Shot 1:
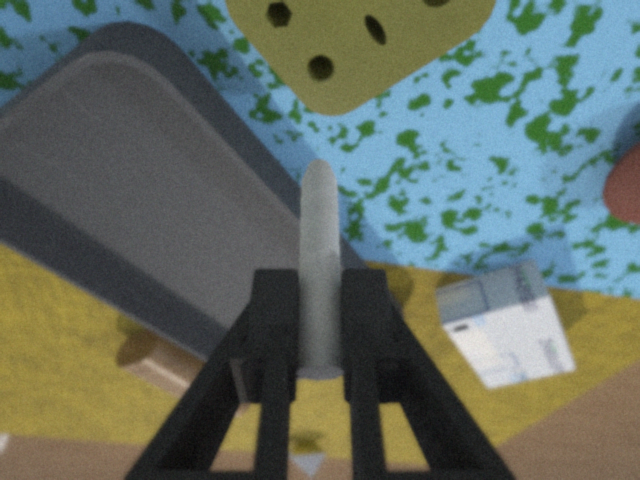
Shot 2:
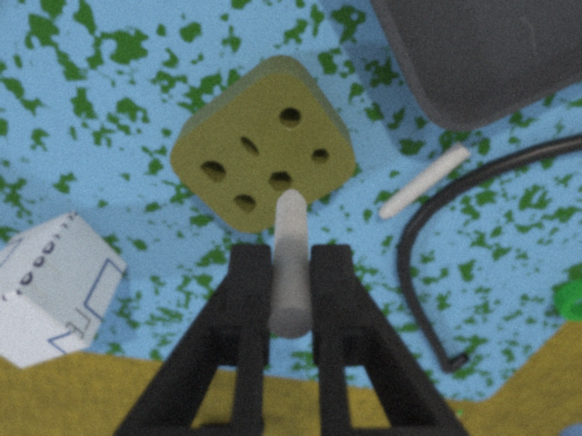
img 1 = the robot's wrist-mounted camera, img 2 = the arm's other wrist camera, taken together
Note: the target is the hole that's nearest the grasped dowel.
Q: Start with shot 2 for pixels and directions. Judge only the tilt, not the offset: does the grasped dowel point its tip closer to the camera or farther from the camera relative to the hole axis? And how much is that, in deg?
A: farther, 7°
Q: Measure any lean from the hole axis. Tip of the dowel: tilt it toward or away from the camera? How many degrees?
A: Toward, 7°
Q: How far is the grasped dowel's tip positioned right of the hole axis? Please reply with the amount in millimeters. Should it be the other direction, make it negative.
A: 0.5
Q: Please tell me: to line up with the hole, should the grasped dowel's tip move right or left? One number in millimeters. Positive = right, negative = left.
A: -0.5
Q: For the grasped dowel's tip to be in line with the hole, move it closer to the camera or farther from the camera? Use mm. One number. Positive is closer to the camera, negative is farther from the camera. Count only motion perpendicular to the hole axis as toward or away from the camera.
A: 1.2
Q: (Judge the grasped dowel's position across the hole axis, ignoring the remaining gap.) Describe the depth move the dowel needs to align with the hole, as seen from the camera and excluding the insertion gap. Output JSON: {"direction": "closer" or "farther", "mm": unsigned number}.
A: {"direction": "closer", "mm": 1.2}
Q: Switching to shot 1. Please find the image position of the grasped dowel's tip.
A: (319, 166)
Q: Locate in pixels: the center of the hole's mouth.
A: (320, 68)
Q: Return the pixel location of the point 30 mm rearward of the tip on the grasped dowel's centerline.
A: (320, 324)
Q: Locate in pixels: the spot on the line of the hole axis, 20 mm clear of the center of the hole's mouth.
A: (321, 117)
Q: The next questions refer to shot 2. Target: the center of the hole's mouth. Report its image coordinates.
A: (290, 118)
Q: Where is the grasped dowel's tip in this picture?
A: (291, 197)
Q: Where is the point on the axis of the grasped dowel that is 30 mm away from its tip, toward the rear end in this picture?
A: (290, 290)
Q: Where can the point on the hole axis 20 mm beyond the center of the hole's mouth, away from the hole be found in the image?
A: (290, 153)
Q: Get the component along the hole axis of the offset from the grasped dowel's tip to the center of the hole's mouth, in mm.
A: 37.3 mm
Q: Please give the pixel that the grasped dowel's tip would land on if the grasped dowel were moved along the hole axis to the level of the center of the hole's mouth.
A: (292, 122)
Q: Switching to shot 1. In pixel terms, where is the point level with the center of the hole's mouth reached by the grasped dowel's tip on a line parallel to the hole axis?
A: (318, 63)
